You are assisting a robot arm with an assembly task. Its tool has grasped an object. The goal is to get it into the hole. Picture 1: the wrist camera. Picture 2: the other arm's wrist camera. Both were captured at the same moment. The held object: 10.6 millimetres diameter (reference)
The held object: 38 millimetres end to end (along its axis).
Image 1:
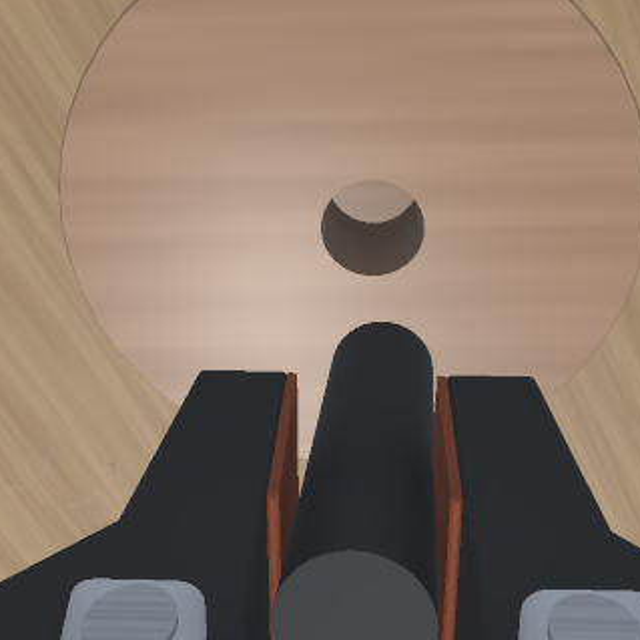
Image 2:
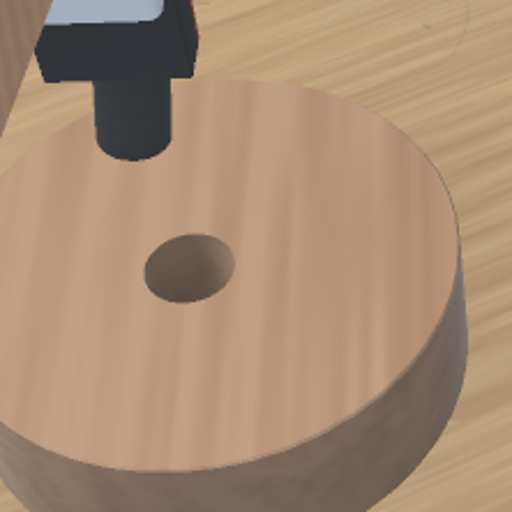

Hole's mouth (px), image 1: (372, 228)
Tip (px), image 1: (382, 369)
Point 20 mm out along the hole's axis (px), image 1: (372, 299)
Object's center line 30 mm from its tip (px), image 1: (362, 545)
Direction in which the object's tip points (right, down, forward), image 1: [0.07, -0.21, 0.98]
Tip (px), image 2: (134, 135)
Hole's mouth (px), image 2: (189, 267)
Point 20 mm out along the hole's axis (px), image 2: (168, 175)
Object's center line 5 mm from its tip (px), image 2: (133, 108)
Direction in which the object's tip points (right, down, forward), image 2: [-0.06, 0.78, 0.63]
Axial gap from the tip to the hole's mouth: 29.2 mm
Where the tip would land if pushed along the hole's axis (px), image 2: (166, 274)
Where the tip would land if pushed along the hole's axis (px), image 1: (380, 251)

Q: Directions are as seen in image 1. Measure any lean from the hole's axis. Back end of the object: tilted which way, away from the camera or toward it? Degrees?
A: Toward the camera, 7.6°

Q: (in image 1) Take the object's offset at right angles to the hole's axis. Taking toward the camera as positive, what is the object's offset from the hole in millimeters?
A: -3.3 mm

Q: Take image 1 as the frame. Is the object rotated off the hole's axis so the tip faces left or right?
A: Right

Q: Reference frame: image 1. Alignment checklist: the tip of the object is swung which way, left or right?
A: right
